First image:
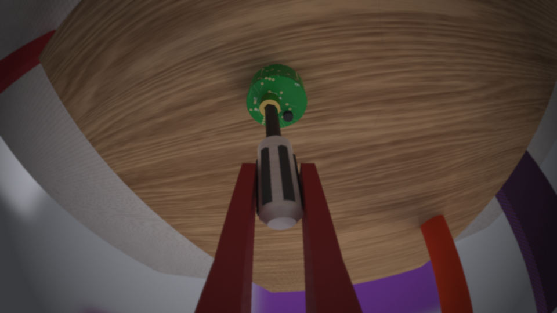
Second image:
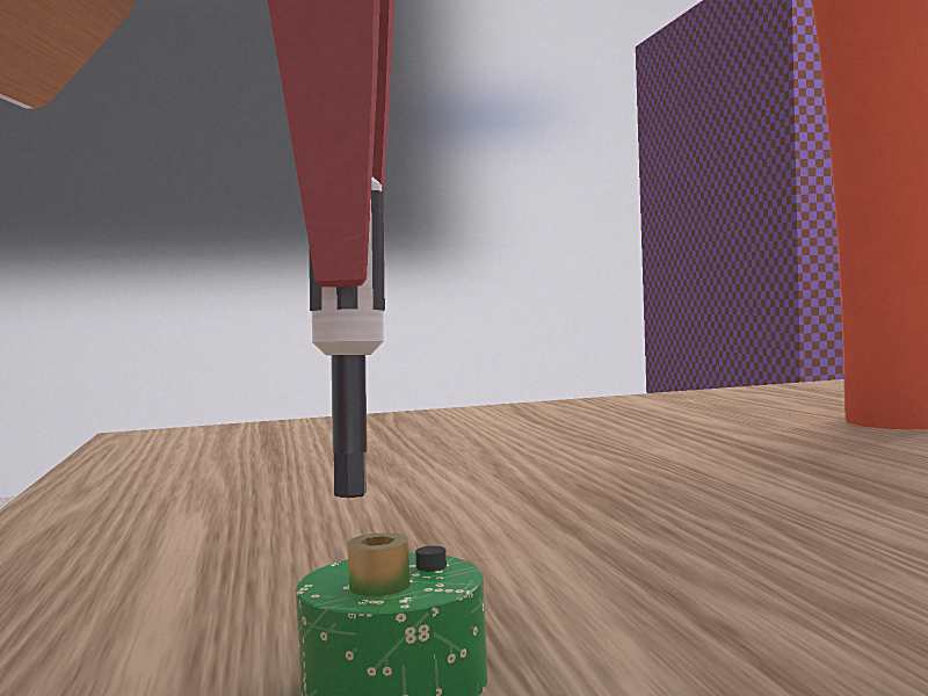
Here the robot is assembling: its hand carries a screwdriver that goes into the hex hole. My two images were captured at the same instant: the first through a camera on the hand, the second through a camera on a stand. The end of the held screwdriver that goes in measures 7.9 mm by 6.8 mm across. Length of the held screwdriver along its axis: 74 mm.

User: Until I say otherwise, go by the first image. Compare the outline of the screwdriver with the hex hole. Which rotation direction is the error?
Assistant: Counterclockwise

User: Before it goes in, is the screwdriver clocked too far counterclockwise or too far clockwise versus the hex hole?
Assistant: counterclockwise

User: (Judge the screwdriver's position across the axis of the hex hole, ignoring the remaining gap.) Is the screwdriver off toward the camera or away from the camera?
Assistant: toward the camera

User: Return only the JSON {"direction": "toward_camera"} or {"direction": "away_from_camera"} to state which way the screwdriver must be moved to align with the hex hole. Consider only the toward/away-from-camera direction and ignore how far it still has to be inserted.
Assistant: {"direction": "away_from_camera"}

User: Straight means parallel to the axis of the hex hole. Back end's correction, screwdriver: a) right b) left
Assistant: b

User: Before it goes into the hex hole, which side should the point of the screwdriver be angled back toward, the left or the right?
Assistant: It should be angled back toward the right.
